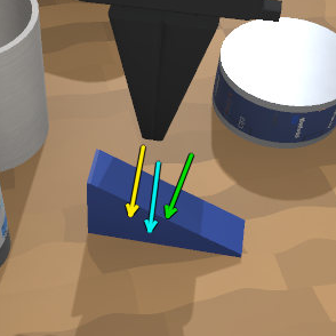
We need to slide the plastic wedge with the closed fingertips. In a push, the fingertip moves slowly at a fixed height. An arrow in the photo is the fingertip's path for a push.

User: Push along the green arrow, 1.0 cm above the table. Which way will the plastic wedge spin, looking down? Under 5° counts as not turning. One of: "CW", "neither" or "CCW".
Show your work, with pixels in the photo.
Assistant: The push goes from [191, 155] to [167, 216].
In the photo, it goes mostly down.
The center of mass is at [146, 208]. Projected to the push's height, it's at [145, 214].
The push's line passes right of the center of mass.
Pushing down, right of the center of mass, turns it clockwise.
Answer: CW
